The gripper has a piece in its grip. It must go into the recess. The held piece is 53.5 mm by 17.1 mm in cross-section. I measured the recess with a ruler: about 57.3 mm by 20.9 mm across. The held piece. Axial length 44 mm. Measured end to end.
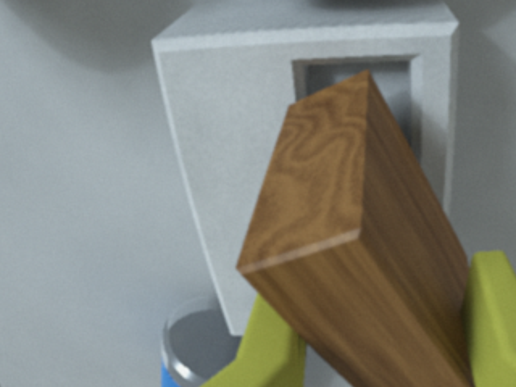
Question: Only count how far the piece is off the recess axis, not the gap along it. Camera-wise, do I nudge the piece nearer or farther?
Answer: farther

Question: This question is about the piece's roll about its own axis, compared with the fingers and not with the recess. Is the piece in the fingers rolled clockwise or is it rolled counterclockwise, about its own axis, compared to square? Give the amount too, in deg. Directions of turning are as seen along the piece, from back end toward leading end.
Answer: 28° counterclockwise

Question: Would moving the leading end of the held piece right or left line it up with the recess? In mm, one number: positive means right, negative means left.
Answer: -5.4

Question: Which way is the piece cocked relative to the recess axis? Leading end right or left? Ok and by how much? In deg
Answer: 2° right

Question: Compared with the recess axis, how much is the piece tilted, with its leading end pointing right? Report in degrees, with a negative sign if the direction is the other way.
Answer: 2

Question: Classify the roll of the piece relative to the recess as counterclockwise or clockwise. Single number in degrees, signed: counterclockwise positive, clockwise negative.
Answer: 24

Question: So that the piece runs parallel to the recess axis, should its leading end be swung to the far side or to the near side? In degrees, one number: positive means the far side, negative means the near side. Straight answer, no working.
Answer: 3

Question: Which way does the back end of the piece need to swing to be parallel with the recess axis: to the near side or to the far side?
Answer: near side

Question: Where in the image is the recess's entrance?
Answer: (363, 190)

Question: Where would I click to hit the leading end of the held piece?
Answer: (388, 187)

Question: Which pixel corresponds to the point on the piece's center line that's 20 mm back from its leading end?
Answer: (389, 255)

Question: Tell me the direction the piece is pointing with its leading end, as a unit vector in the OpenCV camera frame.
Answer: [0.06, -0.48, 0.87]

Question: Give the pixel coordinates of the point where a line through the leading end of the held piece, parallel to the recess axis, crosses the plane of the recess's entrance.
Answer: (387, 184)
